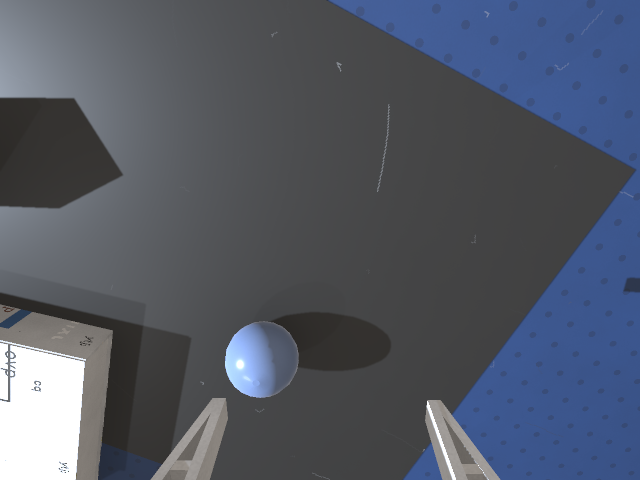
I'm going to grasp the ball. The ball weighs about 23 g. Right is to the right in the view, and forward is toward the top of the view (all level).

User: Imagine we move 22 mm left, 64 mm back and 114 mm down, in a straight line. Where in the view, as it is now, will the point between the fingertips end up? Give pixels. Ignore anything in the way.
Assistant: [290, 357]

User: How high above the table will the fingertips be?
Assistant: 0 mm

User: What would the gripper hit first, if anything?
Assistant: The ball
